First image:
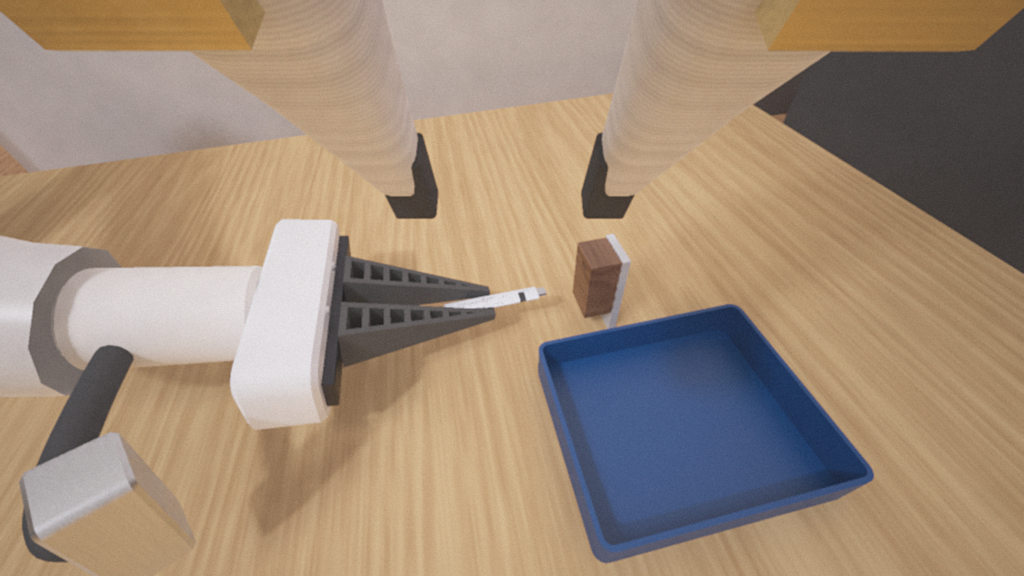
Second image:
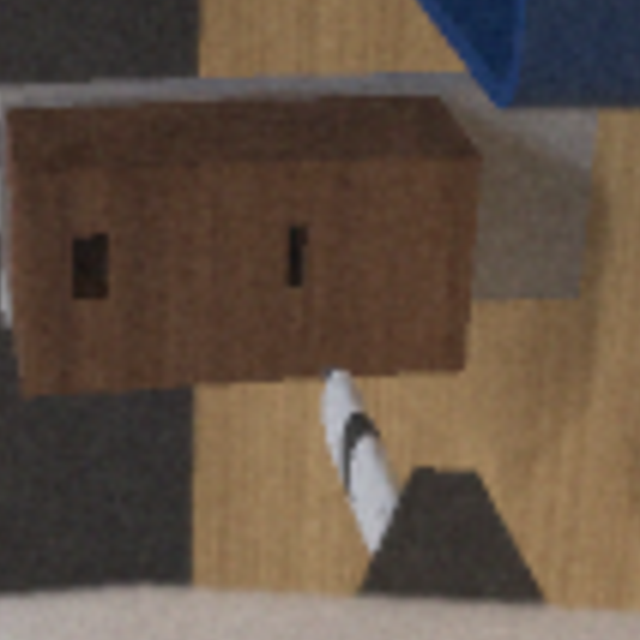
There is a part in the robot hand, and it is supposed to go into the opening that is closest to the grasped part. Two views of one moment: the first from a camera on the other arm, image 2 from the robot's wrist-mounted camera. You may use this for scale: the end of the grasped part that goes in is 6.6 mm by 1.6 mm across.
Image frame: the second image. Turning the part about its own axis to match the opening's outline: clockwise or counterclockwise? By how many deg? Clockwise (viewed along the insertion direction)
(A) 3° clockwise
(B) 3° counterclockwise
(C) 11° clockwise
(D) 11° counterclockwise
C
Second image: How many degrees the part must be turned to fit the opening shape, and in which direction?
11° clockwise
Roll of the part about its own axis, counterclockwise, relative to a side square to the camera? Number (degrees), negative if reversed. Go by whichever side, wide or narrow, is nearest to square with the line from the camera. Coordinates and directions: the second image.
-11
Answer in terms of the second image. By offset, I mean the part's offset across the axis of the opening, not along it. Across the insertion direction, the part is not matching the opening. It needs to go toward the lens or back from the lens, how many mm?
Toward the lens, 3 mm.
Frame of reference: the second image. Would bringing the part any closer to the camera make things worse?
No
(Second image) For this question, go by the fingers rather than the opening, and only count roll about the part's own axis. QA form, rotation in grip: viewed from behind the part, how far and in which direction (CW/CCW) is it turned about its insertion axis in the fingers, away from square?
11° CCW
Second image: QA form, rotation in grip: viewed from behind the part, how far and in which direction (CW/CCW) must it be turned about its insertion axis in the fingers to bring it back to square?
11° CW
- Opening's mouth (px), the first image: (581, 288)
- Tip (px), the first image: (545, 290)
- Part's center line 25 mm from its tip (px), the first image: (507, 298)
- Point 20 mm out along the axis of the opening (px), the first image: (552, 294)
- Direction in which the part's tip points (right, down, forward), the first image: [0.97, -0.19, 0.12]
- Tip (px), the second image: (335, 397)
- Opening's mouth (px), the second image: (297, 257)
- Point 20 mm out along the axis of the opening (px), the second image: (334, 342)
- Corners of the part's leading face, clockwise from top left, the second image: (321, 368), (338, 364), (348, 425), (332, 429)
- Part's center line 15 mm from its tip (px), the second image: (368, 476)
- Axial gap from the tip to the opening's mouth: 23 mm
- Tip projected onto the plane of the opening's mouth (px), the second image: (291, 292)
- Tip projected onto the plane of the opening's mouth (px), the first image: (579, 284)
